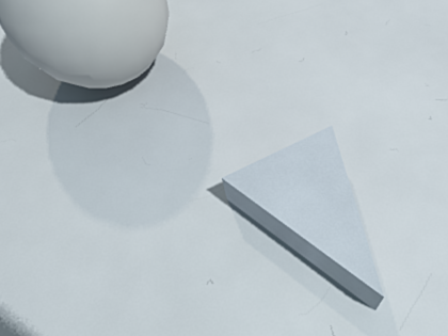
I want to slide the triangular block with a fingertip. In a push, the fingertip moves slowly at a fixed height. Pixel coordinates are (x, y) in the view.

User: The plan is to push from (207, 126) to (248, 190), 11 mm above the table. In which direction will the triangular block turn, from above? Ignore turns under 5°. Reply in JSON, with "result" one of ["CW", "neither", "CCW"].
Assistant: {"result": "CCW"}
